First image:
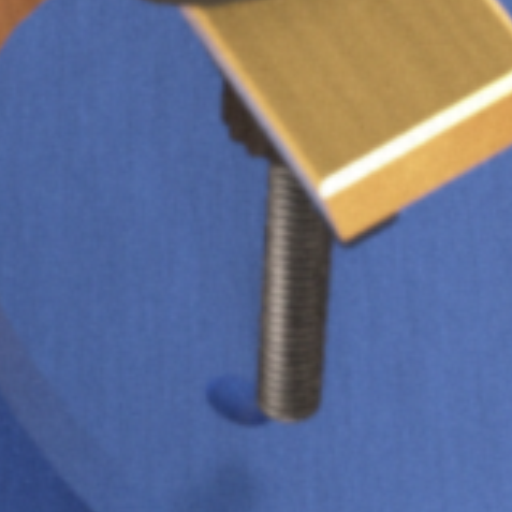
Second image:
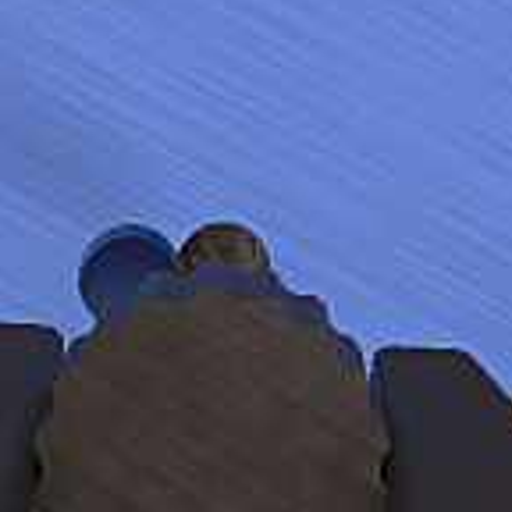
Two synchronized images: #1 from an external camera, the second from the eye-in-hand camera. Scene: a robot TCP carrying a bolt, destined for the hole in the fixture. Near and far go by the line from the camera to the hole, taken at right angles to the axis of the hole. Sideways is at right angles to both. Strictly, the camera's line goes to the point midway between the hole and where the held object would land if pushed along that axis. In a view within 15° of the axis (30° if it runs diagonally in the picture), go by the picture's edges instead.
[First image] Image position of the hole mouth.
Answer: [239, 400]

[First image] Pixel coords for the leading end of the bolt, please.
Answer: [288, 401]

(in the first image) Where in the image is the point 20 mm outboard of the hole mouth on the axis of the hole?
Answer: [313, 240]

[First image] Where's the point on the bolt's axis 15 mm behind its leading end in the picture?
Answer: [295, 282]

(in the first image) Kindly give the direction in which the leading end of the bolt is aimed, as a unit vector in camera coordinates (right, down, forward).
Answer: [0.09, 0.76, 0.65]

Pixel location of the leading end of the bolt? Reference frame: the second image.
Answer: [223, 268]

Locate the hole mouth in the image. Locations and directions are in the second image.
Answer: [130, 277]

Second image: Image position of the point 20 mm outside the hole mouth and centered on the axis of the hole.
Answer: [132, 237]

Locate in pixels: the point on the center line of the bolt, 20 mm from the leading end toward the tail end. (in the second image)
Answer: [218, 346]

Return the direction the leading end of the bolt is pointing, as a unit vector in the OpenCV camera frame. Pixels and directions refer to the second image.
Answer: [0.00, 0.05, 1.00]

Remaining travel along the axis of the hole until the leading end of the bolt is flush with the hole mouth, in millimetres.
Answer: 5.5 mm

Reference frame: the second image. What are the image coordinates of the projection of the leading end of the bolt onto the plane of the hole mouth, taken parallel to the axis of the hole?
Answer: [218, 278]

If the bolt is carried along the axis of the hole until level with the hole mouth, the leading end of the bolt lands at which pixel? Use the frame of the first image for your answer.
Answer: [268, 444]

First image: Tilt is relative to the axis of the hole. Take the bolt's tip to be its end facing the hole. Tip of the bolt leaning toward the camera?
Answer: No

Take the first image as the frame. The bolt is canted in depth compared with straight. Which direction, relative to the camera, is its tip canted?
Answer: Away from the camera

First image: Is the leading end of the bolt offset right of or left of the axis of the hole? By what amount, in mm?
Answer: 4.0 mm right

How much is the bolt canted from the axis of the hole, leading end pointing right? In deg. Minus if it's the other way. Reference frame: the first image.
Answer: 14

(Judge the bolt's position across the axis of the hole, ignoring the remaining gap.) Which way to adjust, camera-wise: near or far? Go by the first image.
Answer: Far.

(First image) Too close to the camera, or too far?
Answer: Too close.

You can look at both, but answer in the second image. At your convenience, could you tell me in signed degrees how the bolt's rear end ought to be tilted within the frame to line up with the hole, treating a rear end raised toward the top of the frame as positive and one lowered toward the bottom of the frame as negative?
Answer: +17°

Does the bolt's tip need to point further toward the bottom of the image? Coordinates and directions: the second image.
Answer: Yes

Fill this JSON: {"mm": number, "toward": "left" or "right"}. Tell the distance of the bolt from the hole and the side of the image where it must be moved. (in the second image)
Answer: {"mm": 5.6, "toward": "left"}

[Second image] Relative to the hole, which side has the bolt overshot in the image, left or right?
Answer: Right
